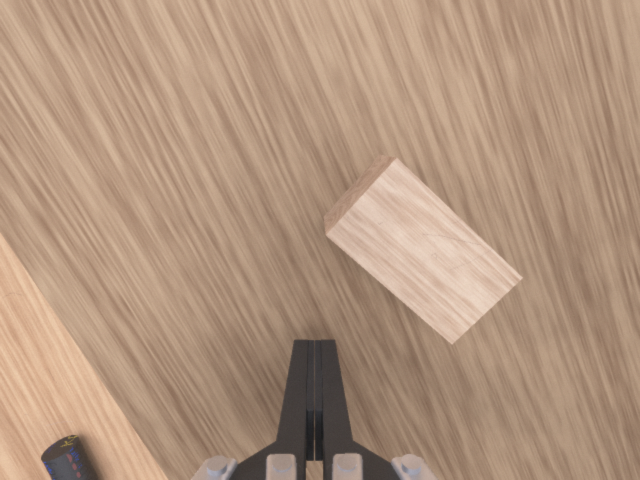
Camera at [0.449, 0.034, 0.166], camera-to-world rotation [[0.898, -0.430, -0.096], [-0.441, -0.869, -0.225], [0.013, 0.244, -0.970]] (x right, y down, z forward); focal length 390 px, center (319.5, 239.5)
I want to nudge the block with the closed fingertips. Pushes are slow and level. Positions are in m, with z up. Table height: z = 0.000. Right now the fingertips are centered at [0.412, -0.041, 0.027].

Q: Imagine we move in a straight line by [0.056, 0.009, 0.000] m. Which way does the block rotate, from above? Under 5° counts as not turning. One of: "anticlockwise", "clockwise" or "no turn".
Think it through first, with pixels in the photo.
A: The push goes from [314, 360] to [436, 282].
In the photo, it goes mostly right.
The center of mass is at [413, 244]. Projected to the push's height, it's at [420, 251].
The push's line passes below the center of mass.
Pushing right, below the center of mass, turns it counterclockwise.
Answer: anticlockwise

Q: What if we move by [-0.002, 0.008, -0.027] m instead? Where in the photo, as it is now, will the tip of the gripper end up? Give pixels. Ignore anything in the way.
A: [302, 316]
